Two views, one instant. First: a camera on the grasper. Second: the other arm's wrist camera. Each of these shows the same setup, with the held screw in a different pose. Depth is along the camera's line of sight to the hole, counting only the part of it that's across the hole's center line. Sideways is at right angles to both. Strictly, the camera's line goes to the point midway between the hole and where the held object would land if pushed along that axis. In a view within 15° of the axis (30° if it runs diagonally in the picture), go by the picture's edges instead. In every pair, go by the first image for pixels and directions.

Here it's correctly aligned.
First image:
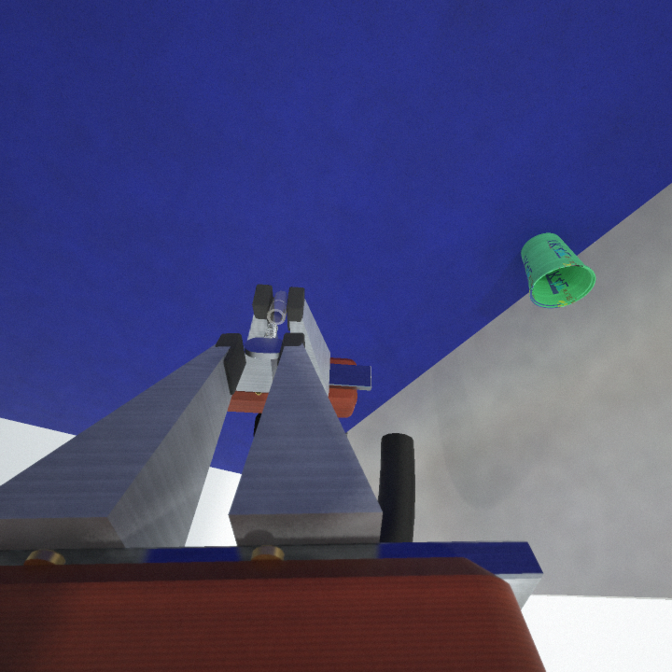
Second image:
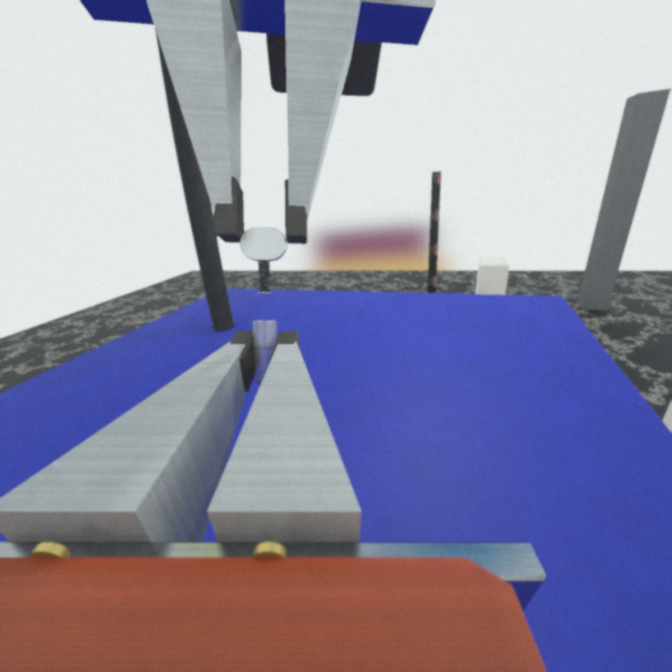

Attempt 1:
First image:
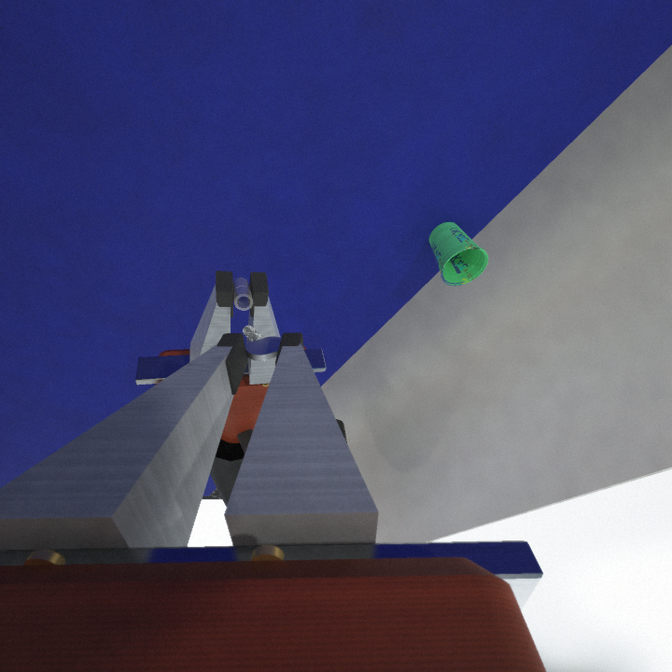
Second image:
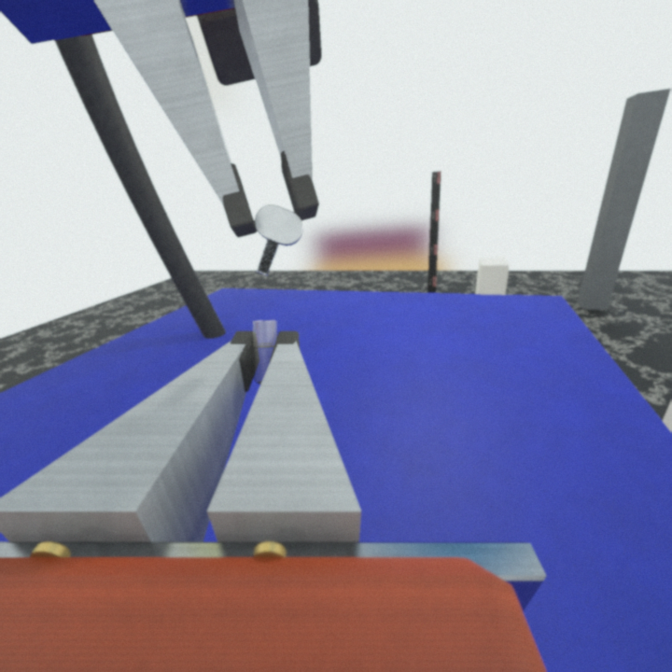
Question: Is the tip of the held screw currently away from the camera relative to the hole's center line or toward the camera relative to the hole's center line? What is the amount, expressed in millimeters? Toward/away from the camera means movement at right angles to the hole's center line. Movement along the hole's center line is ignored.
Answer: 6 mm away
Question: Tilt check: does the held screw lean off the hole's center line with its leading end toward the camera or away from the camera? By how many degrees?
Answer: 2° toward
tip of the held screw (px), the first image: x=247, y=330
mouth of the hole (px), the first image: x=243, y=302
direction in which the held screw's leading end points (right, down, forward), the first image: [-0.62, -0.43, 0.66]

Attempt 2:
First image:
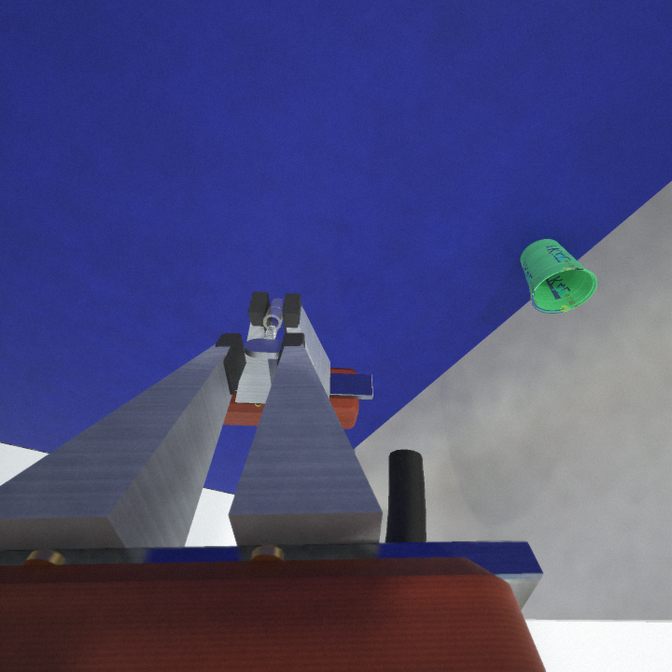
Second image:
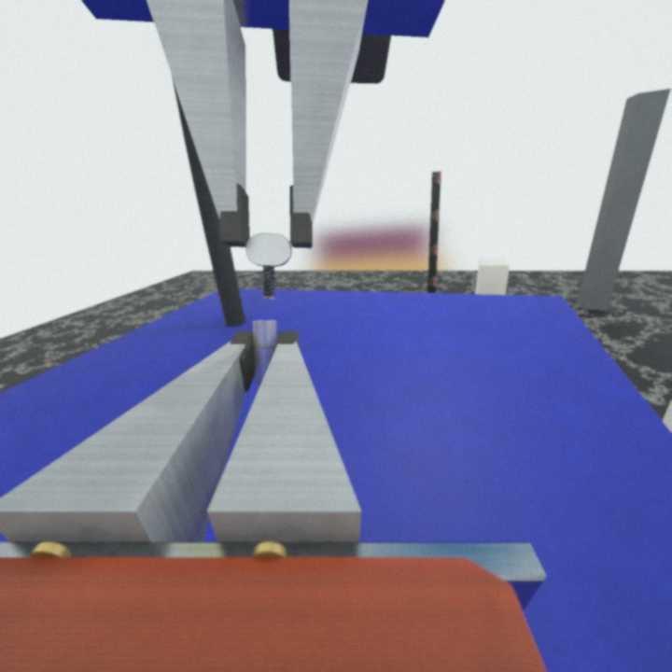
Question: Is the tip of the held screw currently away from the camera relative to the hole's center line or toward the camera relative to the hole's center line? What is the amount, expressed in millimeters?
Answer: 1 mm toward
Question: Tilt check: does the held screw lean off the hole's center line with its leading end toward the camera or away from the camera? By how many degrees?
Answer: 1° away
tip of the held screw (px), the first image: x=272, y=330
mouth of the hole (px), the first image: x=272, y=322
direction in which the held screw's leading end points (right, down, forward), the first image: [-0.03, -0.43, 0.90]

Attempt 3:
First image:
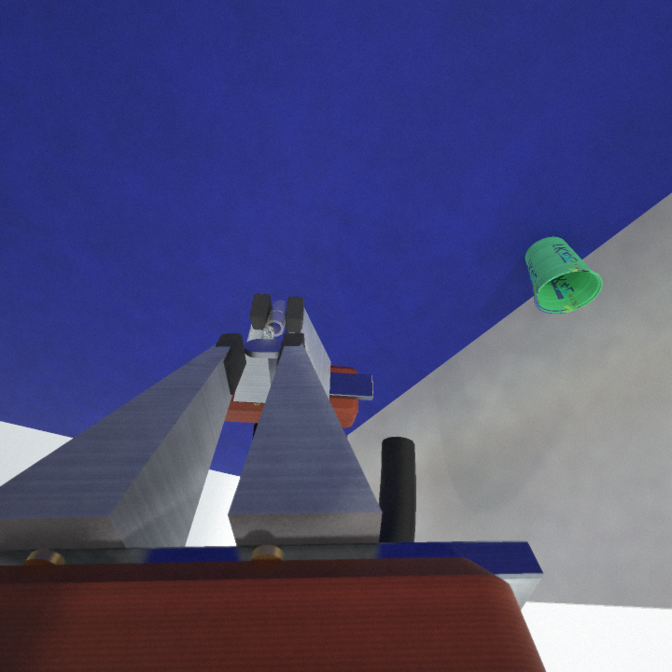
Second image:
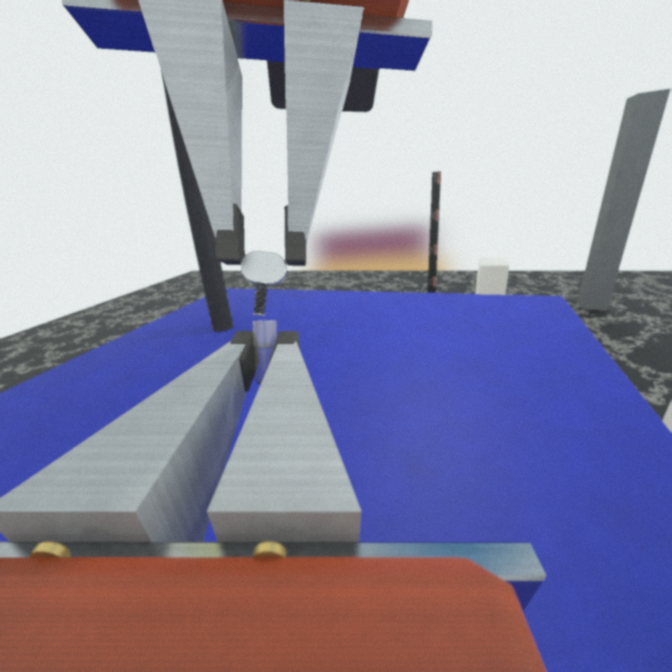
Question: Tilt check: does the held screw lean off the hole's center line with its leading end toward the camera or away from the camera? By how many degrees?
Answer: 7° away
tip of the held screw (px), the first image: x=268, y=330
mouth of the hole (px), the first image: x=274, y=328
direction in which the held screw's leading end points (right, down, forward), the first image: [-0.13, -0.42, 0.90]

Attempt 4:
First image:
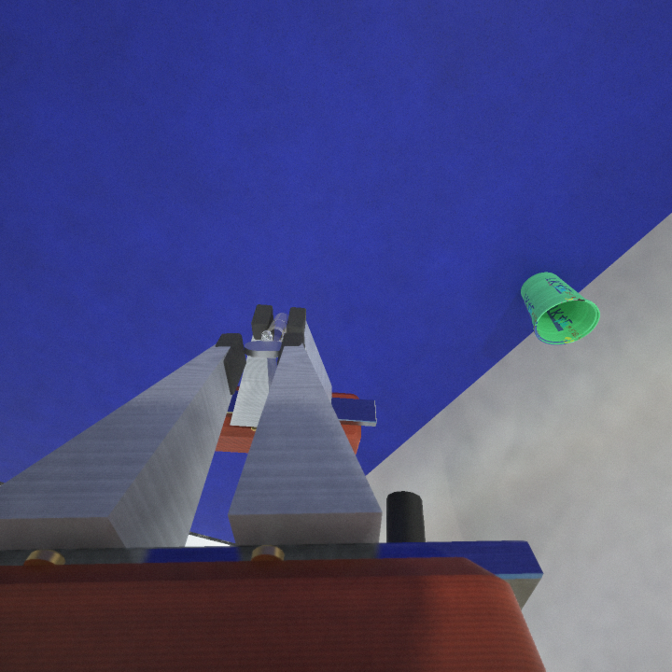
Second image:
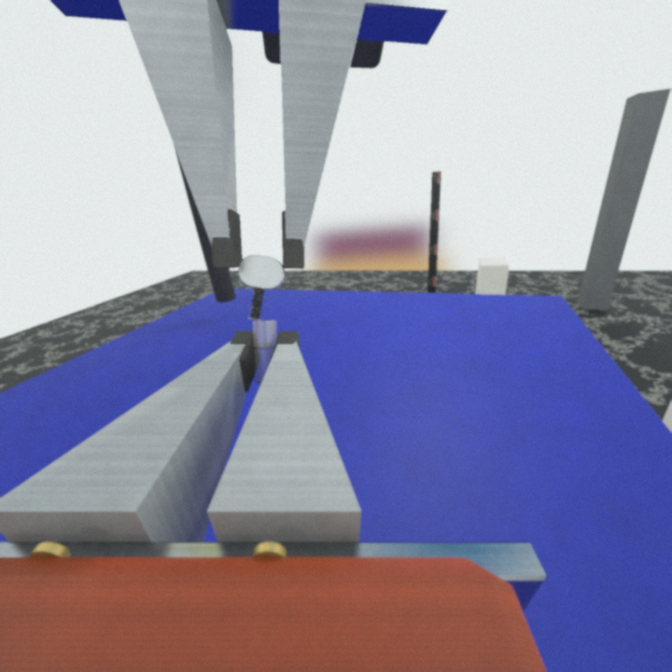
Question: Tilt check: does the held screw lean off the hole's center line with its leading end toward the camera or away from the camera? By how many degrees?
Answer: 6° away
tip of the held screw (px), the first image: x=267, y=335
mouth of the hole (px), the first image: x=275, y=335
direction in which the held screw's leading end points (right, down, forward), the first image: [-0.18, -0.31, 0.93]

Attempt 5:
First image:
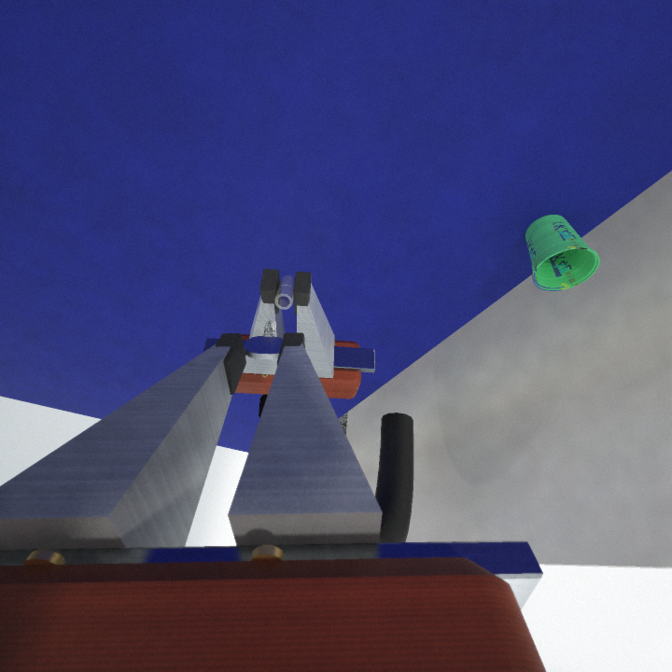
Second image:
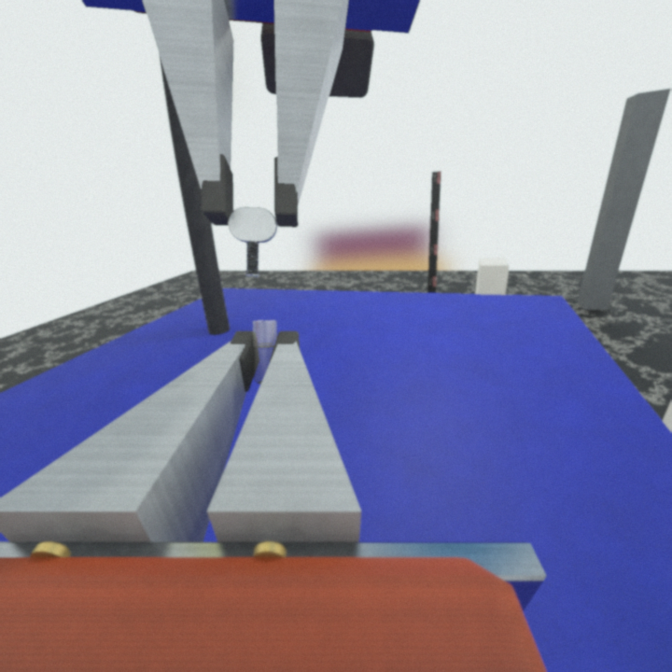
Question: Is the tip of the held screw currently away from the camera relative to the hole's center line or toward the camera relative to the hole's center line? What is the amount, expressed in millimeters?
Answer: 4 mm away
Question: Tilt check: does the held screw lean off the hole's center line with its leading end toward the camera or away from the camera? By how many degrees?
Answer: 1° toward
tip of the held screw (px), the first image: x=271, y=324
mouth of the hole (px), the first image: x=283, y=301
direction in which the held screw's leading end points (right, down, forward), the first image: [-0.05, -0.57, 0.82]
